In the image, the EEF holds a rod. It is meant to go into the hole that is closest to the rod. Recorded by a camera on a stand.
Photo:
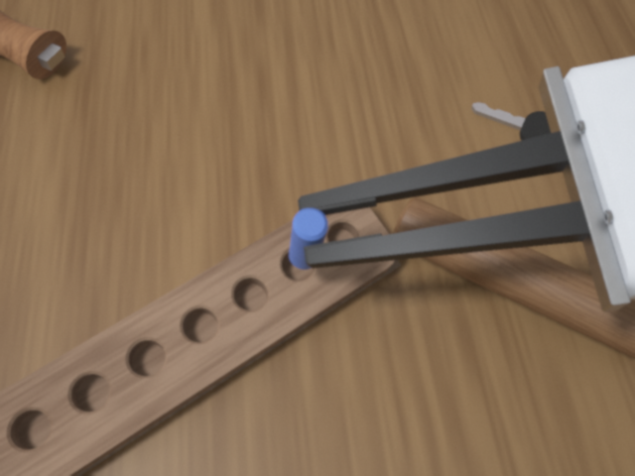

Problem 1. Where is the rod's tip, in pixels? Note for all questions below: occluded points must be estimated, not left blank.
(304, 256)

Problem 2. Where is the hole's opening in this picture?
(298, 264)

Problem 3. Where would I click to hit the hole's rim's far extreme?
(303, 249)

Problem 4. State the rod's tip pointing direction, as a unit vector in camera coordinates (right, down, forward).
[-0.09, 0.37, 0.92]

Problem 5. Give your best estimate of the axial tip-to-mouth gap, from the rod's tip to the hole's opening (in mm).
21 mm

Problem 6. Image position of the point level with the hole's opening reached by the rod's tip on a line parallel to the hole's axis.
(299, 270)

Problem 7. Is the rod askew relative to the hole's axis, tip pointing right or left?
Right

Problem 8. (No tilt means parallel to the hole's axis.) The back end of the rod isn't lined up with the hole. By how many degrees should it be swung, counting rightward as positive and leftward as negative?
+3°

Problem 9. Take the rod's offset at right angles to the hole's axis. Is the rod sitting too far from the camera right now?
No

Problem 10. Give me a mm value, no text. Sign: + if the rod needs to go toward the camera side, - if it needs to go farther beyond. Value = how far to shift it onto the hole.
-3

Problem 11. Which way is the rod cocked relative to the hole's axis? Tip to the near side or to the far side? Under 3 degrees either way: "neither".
neither
